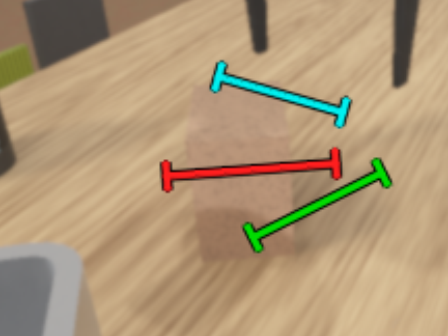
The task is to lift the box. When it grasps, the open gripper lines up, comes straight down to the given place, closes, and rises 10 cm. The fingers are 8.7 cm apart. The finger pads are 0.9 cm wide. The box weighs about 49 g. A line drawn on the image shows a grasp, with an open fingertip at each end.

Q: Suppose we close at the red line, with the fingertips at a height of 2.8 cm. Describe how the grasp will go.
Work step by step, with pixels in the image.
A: Open fingertips: (166, 176) and (335, 163)
Way in: clear.
The fingers overlap it by 3.6 cm from their tips.
Width at the pads: 4.5 cm
Once gripped, the pads press on it head-on.
Weight: about 49 g
Center of mass: (242, 167), 0.5 cm horizontally from the middle of where it's gripped
The pads can hold that.
Answer: It's held firmly, and lifts cleanly.
